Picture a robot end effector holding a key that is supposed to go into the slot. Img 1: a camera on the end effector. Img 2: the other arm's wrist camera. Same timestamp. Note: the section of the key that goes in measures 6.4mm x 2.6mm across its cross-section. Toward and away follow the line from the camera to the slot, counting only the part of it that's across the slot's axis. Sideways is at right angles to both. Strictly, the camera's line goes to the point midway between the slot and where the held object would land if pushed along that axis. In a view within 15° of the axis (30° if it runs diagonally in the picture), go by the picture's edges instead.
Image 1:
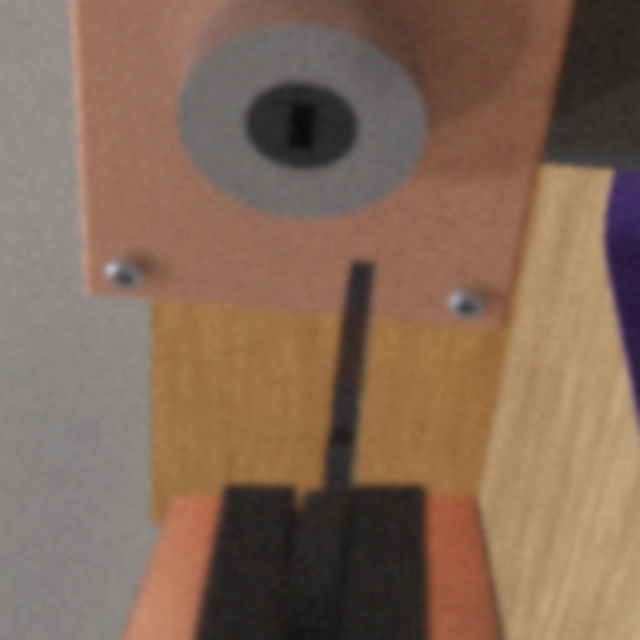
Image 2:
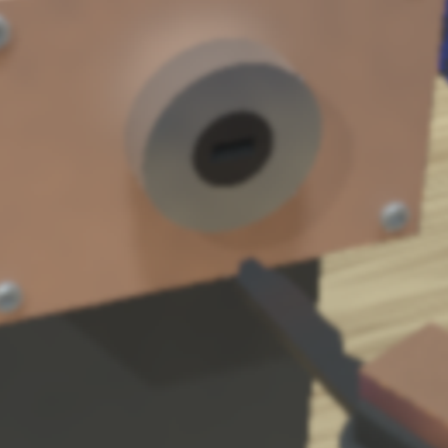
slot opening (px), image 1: [301, 126]
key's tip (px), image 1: [363, 268]
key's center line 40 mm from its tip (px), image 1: [325, 590]
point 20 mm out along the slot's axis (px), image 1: [286, 256]
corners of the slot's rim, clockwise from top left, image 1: [290, 101], [316, 103], [313, 151], [286, 149]
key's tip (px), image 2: [247, 266]
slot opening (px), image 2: [233, 149]
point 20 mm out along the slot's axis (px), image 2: [292, 226]
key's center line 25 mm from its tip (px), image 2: [344, 370]
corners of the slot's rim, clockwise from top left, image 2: [211, 144], [255, 136], [255, 154], [210, 162]
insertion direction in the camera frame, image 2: [-0.29, -0.50, 0.81]
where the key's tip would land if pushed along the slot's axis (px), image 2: [202, 202]
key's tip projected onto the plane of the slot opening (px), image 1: [369, 164]
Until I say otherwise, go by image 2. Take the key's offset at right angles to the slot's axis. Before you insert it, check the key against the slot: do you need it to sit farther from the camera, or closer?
Closer
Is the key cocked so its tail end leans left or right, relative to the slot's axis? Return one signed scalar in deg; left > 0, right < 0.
-5
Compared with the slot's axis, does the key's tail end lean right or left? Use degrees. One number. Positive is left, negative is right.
-5
